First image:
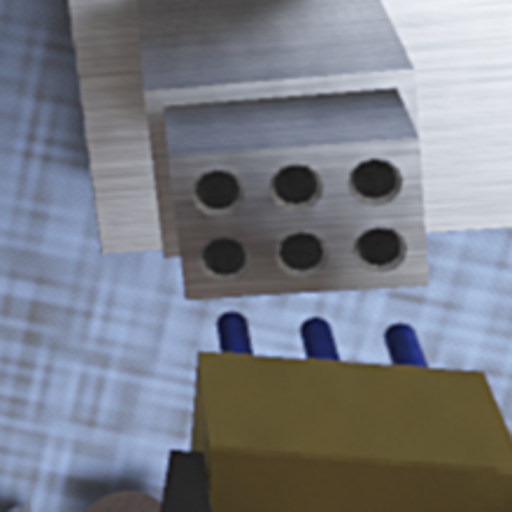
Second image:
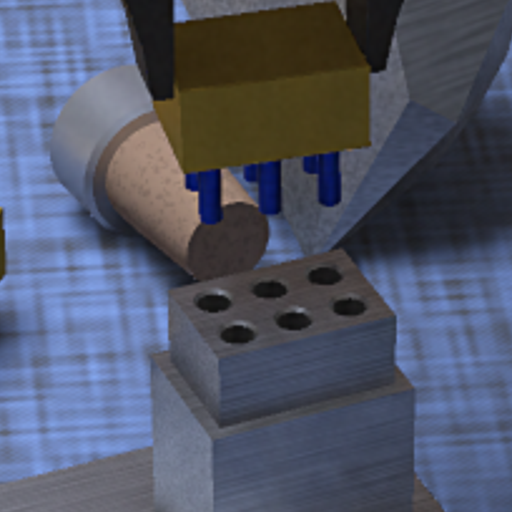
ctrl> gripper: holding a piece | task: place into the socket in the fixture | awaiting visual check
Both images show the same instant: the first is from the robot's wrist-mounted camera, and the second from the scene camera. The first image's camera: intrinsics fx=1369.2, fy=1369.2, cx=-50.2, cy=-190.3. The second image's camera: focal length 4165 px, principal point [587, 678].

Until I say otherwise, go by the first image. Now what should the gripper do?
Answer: Turn the piece 9° counterclockwise, as seen from its rear end. Shift the piece 2.1 mm right and 8.2 mm towards the camera. Then slide it straight in.
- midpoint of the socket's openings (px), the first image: [299, 221]
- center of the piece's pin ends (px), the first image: [311, 365]
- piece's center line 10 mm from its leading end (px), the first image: [329, 438]
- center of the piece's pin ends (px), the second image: [262, 192]
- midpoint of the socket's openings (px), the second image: [281, 302]
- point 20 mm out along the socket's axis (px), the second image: [280, 173]
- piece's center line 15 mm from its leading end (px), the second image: [260, 94]
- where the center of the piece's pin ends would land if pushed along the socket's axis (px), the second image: [263, 268]
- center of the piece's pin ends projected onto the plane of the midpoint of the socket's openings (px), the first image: [295, 291]
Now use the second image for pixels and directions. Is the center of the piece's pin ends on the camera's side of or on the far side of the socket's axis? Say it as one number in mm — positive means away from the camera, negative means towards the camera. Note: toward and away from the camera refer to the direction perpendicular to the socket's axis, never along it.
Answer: 8.1
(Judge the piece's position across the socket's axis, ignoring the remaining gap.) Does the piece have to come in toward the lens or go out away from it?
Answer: in
